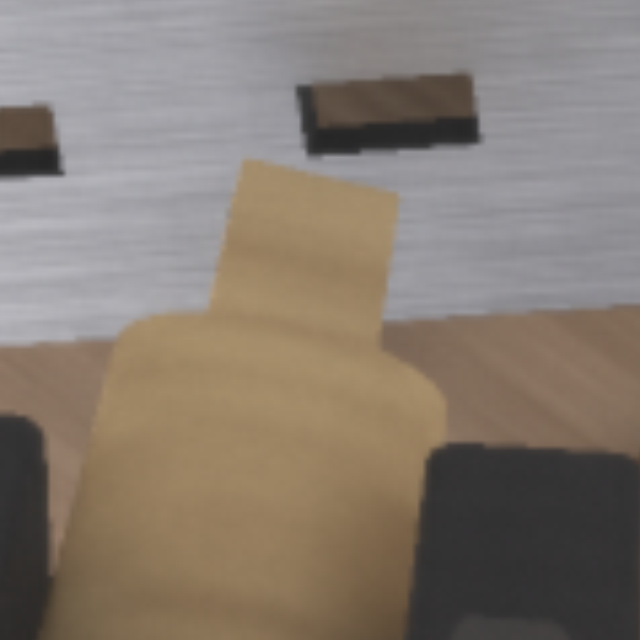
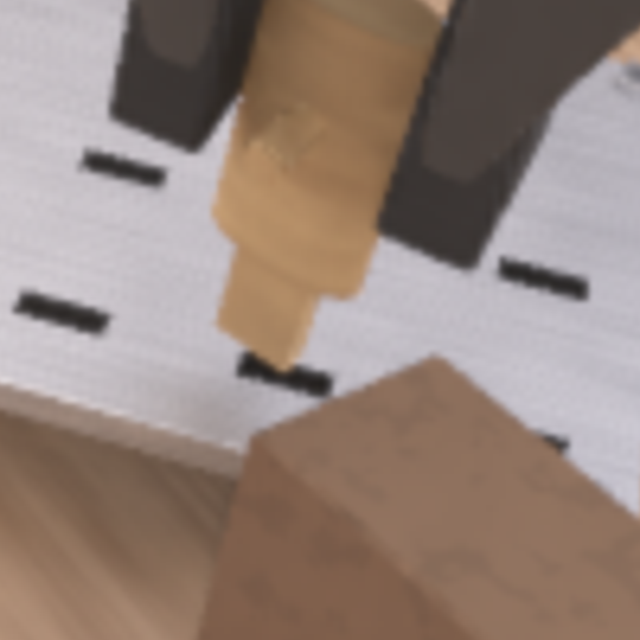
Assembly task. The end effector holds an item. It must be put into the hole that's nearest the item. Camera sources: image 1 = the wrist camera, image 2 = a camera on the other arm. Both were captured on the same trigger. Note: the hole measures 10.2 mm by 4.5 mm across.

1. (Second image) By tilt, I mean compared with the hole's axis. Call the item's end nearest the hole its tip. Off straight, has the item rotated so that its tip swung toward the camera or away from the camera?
Away from the camera
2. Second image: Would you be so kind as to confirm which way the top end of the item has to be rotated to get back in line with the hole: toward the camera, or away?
Away
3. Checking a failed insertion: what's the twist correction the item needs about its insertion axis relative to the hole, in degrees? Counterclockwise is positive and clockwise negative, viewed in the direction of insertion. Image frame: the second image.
22°
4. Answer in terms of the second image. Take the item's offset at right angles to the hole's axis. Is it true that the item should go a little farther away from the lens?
Yes
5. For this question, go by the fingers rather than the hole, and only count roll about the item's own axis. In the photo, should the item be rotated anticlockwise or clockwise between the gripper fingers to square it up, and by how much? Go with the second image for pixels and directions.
It should be rotated 12° anticlockwise between the fingers.
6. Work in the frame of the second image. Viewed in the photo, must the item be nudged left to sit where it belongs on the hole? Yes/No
No
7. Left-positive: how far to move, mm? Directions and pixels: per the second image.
-3.6 mm
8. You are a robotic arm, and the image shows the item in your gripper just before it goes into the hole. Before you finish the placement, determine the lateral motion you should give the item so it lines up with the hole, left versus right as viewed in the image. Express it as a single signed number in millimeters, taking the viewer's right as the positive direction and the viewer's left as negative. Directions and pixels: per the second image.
+3.6 mm
